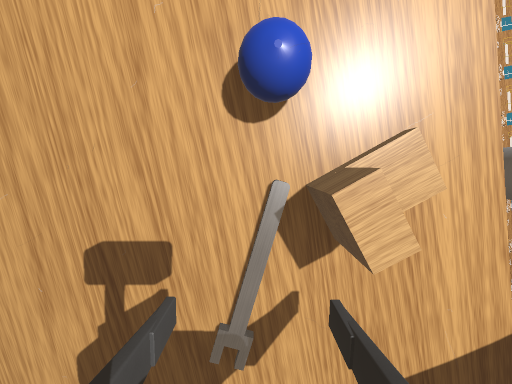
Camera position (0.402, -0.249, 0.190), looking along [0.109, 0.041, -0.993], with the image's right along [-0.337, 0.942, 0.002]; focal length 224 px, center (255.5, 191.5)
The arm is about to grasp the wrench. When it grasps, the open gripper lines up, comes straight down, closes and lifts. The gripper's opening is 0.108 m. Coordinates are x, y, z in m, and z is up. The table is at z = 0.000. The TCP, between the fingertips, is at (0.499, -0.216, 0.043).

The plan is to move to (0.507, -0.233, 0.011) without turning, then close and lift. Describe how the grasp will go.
The fingers miss it, and close on air.
